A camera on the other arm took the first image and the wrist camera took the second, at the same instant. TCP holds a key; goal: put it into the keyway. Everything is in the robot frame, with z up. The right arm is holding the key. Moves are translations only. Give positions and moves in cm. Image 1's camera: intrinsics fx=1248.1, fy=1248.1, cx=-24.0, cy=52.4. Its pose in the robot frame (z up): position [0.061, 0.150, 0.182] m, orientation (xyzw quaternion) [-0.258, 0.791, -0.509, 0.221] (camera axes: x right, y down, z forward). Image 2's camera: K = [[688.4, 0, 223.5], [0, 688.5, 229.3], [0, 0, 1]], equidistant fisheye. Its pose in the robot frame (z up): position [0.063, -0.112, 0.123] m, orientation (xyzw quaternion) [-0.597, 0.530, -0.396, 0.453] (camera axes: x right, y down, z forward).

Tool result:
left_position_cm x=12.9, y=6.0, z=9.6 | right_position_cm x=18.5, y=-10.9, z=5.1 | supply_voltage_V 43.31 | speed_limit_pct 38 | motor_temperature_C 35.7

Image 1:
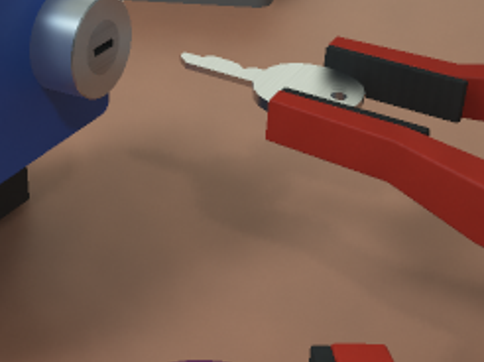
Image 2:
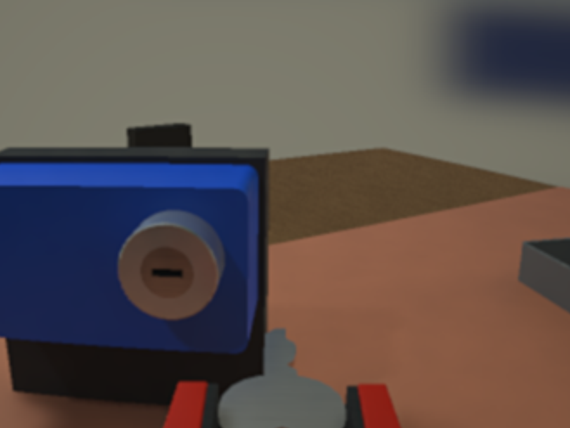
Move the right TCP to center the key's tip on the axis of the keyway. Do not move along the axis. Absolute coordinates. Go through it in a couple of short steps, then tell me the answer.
Now at x=18.5, y=-10.9, z=5.1
Move by x=0.0, y=2.9, z=1.3
x: 18.5 + 0.0 = 18.5
y: -10.9 + 2.9 = -8.0
z: 5.1 + 1.3 = 6.4
Answer: x=18.5, y=-8.0, z=6.4

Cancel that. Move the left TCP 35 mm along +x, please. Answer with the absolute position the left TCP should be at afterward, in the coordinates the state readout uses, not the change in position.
x=16.4, y=6.0, z=9.6
